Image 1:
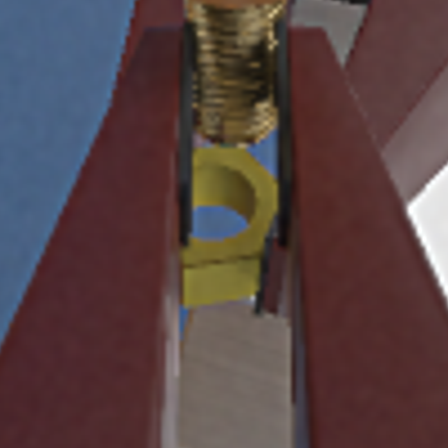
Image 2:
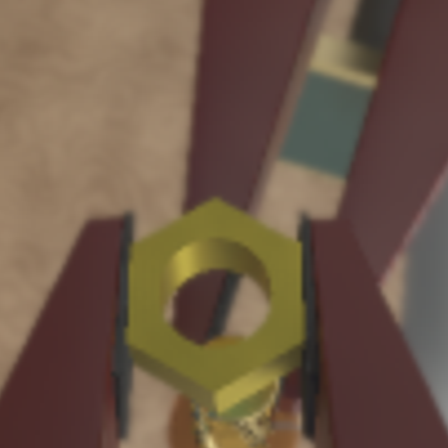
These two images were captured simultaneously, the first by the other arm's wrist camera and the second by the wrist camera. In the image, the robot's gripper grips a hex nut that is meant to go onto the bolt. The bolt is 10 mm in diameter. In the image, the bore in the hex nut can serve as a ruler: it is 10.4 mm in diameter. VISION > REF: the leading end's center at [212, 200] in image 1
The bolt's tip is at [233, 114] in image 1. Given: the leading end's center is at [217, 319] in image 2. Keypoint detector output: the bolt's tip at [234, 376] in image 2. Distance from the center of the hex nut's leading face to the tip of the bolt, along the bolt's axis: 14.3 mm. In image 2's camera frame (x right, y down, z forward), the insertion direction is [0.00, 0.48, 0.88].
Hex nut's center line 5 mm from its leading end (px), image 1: [211, 225]
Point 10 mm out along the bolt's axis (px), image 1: [231, 170]
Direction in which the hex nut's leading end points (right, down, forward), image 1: [0.03, -0.74, -0.67]
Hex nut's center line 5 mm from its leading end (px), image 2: [216, 303]
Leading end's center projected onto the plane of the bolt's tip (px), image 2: [218, 360]
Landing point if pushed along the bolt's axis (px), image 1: [212, 122]
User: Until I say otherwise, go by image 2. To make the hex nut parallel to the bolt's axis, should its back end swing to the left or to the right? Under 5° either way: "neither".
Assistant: neither
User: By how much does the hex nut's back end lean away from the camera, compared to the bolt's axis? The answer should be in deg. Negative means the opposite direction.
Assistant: -0.4
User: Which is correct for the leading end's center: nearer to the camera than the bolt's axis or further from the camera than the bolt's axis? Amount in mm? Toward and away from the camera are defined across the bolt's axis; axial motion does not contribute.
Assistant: 1.7 mm further
